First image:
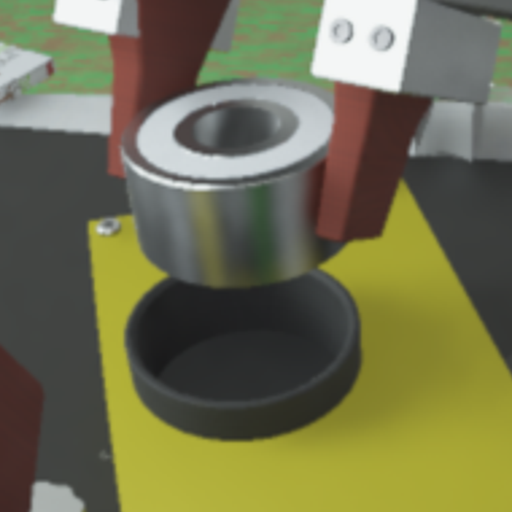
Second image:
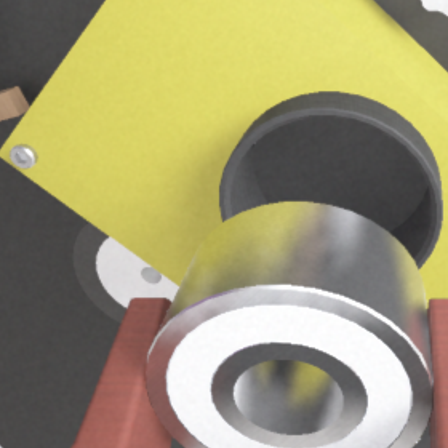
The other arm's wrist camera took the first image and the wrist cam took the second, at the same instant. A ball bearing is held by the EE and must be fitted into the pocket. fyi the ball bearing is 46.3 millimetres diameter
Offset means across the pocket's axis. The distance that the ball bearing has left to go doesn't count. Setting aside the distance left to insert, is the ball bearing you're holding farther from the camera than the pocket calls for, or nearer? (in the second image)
Farther

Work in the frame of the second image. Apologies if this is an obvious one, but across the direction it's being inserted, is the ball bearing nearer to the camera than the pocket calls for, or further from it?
further

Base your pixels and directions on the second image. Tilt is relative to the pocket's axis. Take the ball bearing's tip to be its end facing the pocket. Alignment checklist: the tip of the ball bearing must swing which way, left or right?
right
